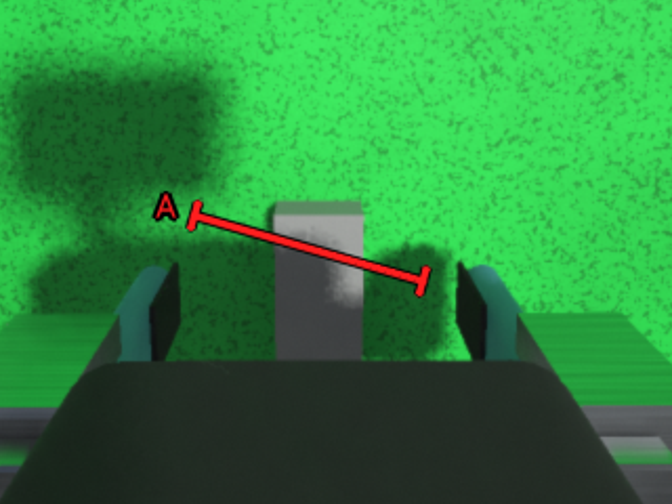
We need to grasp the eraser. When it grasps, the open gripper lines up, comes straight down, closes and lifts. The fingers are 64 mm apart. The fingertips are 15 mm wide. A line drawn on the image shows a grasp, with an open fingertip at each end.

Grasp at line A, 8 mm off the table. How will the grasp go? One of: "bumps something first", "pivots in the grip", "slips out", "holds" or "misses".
holds
